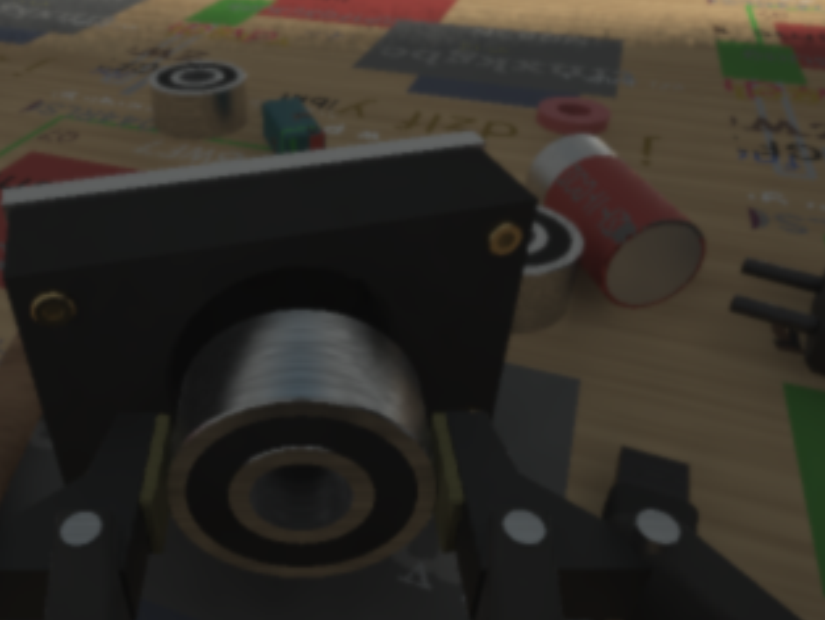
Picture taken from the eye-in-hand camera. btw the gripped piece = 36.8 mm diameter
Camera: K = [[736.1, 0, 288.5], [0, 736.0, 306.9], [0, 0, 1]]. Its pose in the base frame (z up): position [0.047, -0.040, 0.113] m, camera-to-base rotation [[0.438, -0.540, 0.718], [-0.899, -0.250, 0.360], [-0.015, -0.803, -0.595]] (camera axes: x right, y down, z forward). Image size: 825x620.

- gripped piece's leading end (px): (300, 405)
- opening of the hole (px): (285, 366)
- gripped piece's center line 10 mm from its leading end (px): (301, 454)
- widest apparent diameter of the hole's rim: 227 px
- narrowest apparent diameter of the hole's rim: 166 px
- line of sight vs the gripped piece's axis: 44.1°
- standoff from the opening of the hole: 9.4 mm
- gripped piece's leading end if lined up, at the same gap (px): (300, 405)
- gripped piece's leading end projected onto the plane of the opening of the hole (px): (285, 366)
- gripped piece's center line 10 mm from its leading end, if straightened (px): (319, 452)
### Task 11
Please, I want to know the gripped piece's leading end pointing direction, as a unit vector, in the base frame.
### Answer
[0.90, 0.43, 0.00]
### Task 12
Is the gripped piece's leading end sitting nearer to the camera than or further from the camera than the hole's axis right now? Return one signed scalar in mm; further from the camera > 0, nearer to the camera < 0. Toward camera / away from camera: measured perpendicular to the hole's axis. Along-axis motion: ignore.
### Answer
0.0
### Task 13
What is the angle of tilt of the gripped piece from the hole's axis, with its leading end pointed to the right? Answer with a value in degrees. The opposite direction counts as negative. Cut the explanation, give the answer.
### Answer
14.5
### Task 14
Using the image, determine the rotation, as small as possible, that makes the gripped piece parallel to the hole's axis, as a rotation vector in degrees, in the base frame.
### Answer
[0, 0, 15]
